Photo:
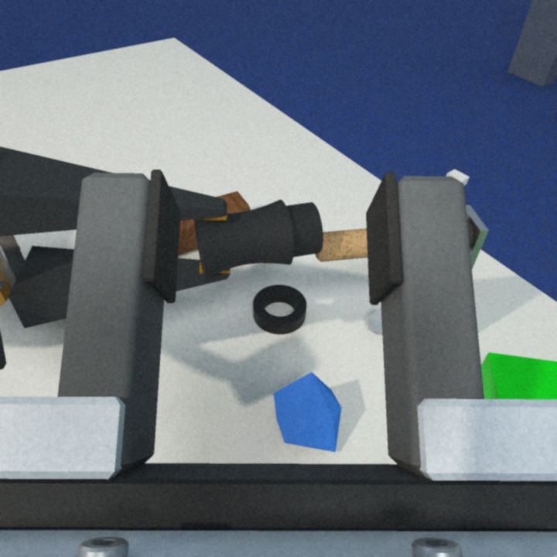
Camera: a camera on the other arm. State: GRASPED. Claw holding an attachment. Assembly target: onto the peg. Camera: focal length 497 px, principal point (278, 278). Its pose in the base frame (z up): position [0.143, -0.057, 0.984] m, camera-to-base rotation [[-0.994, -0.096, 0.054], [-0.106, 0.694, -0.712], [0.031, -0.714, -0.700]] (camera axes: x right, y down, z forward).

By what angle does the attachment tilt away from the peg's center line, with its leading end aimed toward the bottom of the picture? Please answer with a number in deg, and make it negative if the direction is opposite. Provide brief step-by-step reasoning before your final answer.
Leading end at (314, 227)
50 mm back along its center line: (227, 240)
If it were straight, that would be at (226, 235)
The difference has a component of 5.7 px toward the bottom of the picture
At about 1.84 px/mm, that's 5.7 / 1.84 = 3.1 mm
Its tail end leans asin(3.1 / 50) = 4° that way, so its leading end points toward the top of the picture
Answer: -4
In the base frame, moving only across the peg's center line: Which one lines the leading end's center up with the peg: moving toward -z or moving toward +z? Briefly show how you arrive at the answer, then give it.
Move toward the bottom of the picture ≈ 11.3 mm, along [-0.18, 0.63, -0.76]
Move away from the viewer ≈ 8.7 mm, along [0.21, -0.73, -0.65]
z: 11.3 × -0.76 + 8.7 × -0.65 = -14.2 mm
Answer: -z
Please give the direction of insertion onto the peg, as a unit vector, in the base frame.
[-0.96, -0.27, 0.00]
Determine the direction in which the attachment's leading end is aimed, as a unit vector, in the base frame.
[-0.93, -0.36, 0.00]
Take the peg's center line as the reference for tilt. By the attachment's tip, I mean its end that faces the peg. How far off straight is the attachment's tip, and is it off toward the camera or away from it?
4°, away from the camera
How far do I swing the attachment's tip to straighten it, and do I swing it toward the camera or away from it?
4°, toward the camera
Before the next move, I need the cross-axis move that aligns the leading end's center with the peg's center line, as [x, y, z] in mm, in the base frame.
[-0.2, 0.7, -14.2]
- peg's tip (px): (316, 247)
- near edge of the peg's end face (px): (319, 247)
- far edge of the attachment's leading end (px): (307, 229)
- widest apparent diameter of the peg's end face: 23 px
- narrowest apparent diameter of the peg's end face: 5 px
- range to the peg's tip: 29.1 cm
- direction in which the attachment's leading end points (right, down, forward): [0.96, -0.16, 0.21]
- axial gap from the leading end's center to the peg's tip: 2.0 mm
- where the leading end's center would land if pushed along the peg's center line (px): (318, 227)
